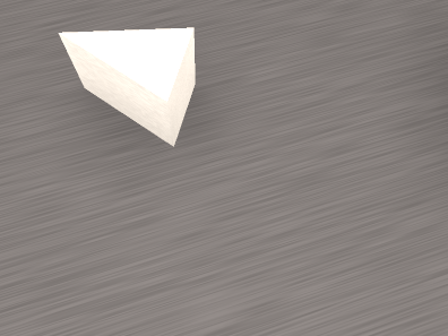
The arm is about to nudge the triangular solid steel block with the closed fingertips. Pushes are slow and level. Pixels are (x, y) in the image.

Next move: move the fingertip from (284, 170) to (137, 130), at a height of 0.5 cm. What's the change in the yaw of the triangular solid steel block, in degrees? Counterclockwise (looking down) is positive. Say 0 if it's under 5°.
-41
